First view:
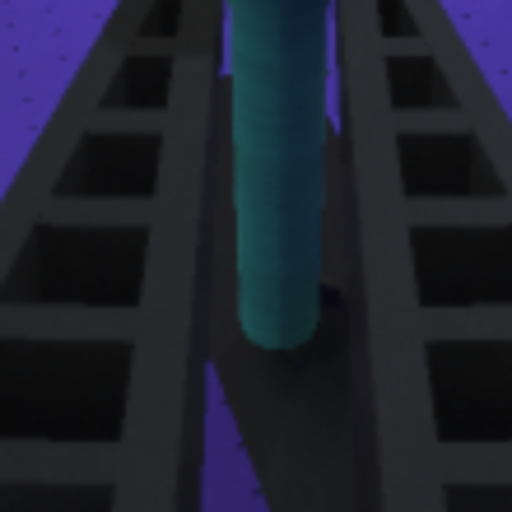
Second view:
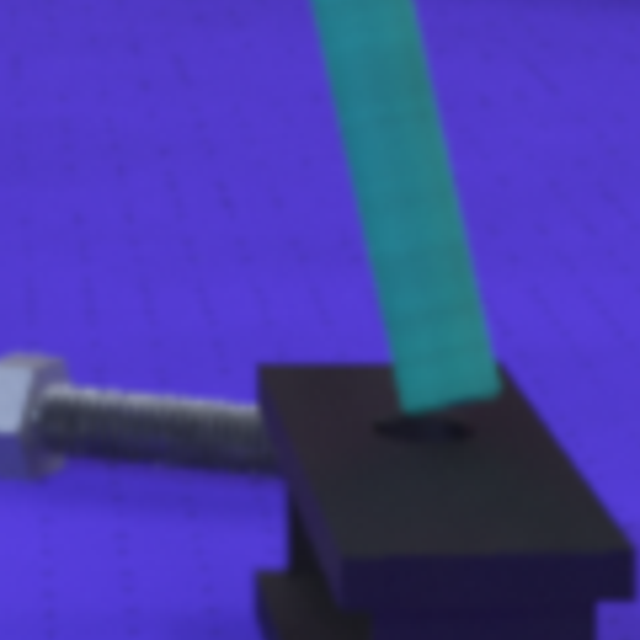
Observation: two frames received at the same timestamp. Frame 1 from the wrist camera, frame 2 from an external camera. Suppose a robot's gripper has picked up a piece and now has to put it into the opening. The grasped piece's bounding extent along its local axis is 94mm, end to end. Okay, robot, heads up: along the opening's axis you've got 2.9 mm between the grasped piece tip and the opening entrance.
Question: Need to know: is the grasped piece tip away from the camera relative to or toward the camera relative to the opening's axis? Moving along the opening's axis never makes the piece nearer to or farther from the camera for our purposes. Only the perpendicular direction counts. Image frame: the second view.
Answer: toward
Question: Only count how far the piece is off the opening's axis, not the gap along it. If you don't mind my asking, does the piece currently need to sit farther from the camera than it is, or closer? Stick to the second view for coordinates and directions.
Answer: farther
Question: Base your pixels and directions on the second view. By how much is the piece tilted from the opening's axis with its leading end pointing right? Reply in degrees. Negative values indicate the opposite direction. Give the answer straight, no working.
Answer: 13.8
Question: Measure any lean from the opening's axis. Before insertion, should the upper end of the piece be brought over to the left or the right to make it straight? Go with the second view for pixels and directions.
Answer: right
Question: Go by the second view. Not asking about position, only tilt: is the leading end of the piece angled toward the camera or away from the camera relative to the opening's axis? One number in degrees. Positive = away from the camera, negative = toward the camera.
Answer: -12.1
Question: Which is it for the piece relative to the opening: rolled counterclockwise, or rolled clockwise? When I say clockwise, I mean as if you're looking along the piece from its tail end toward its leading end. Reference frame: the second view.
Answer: clockwise
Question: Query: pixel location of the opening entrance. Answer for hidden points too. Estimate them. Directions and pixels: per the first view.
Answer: [311, 321]
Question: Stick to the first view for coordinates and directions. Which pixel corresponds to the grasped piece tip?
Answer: [279, 306]
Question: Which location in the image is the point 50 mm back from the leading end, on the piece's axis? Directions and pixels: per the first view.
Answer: [279, 54]
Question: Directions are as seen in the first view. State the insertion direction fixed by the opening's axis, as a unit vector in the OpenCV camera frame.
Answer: [0.27, 0.80, 0.53]
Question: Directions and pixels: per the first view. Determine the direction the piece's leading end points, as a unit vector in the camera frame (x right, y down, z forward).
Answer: [0.00, 0.73, 0.68]
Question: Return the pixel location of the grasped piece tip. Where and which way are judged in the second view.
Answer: [453, 405]
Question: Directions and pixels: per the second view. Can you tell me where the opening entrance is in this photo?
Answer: [422, 427]
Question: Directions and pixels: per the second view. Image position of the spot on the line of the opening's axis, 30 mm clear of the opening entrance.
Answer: [428, 164]
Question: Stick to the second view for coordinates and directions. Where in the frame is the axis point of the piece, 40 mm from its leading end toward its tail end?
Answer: [375, 58]
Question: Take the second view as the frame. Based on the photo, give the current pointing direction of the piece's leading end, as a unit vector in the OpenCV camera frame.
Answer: [0.22, 0.98, 0.01]
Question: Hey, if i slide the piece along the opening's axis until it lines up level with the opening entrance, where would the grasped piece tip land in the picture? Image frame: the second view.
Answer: [453, 431]
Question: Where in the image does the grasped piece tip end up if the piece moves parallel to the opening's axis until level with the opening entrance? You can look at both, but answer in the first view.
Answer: [285, 320]
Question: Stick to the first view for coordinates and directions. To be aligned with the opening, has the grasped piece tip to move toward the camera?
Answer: yes
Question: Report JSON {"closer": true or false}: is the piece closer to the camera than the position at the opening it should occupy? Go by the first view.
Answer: {"closer": false}
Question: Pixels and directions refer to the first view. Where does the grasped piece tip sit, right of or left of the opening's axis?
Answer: left
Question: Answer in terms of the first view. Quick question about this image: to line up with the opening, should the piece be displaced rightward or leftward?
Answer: It should be displaced rightward.
